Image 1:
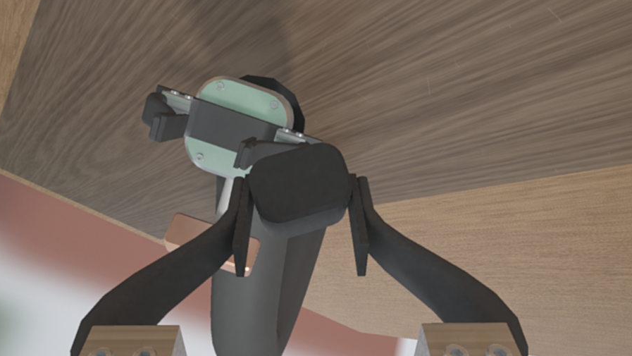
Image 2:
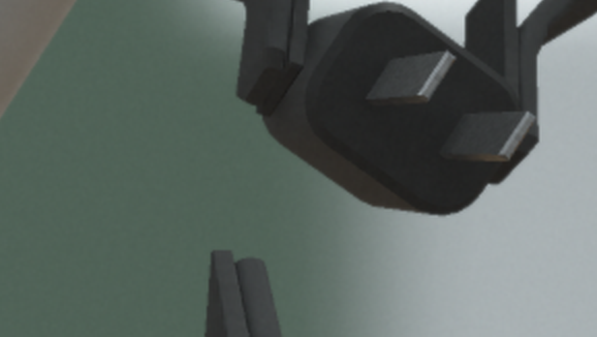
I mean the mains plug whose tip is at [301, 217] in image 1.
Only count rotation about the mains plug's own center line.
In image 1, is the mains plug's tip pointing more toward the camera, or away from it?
Away

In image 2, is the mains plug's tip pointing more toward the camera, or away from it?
Toward

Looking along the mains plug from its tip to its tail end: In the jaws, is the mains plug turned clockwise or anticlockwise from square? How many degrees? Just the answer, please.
16.3 deg clockwise
